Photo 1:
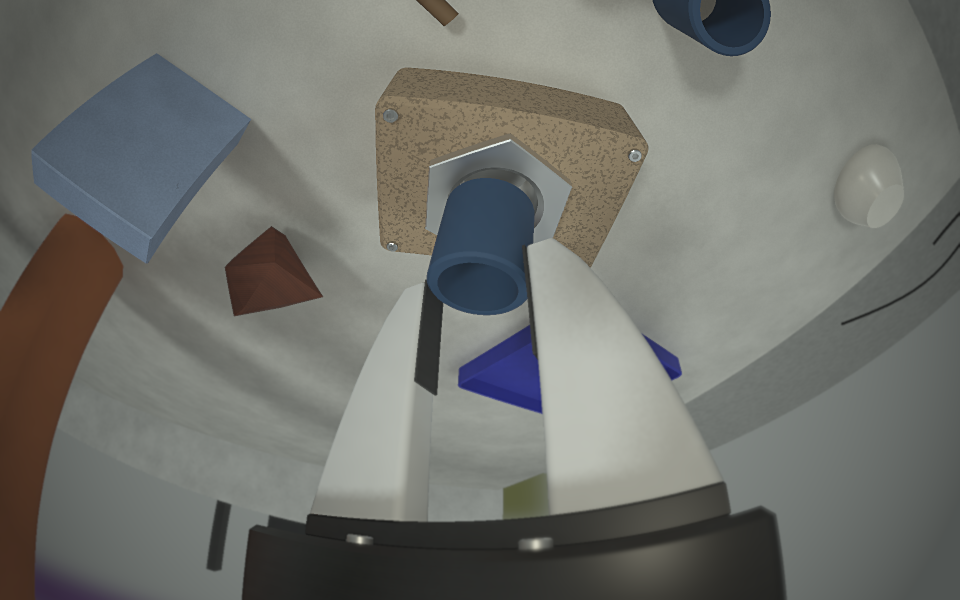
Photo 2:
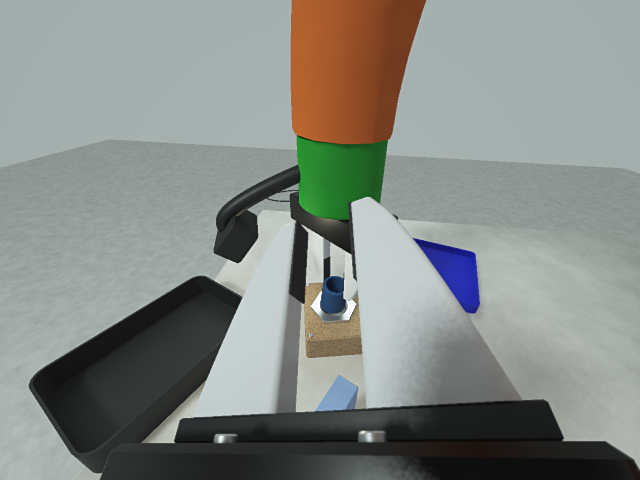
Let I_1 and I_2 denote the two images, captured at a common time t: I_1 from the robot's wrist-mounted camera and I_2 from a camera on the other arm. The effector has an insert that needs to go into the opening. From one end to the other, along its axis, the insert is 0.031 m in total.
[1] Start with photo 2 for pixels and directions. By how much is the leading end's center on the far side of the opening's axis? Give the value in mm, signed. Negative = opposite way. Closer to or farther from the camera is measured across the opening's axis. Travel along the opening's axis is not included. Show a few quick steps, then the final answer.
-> Photo 2: leading end at [332, 303], opening at [333, 304]
Photo 1: leading end at [489, 213], opening at [495, 208]
Let g be the gap along the axis, d the offset away from photo 2's camera, and s the offset to the right in photo 2
s ≈ -1.5 mm
In photo 2 it looks 1.9 mm out along the axis: 0.69 g + 0.72 d = 1.9
In photo 1 it looks -1.8 mm across the axis (right is positive): 0.94 d - 0.34 s = -1.8
Solving: g = 5.3 mm, d = -2.5 mm
=> -2.5
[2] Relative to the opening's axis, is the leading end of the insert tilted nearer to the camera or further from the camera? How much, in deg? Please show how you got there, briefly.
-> If it were straight, the insert would be seen about 44° from end-on
It's seen about 40° from end-on
Its tail end leans 44 - 40 = 4° nearer to the camera, so its leading end points further from the camera
=> Further, 4°
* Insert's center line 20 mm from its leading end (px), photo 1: [482, 259]
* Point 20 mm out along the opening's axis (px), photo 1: [495, 249]
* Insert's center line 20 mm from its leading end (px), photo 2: [335, 291]
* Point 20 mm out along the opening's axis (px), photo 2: [334, 292]
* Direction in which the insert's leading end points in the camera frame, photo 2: [-0.12, 0.80, 0.59]
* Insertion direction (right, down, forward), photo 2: [-0.03, 0.85, 0.53]
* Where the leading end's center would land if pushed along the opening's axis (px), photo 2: [332, 306]
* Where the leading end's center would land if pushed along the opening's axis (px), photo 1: [489, 203]
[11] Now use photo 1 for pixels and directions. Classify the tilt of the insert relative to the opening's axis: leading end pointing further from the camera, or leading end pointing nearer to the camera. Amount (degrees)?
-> Nearer, 4°
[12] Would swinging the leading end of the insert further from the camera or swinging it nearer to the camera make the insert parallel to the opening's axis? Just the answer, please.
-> Further
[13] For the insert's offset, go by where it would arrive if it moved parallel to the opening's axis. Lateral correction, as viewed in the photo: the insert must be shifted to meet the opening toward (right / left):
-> Right
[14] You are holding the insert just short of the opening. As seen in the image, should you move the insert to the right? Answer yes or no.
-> Yes
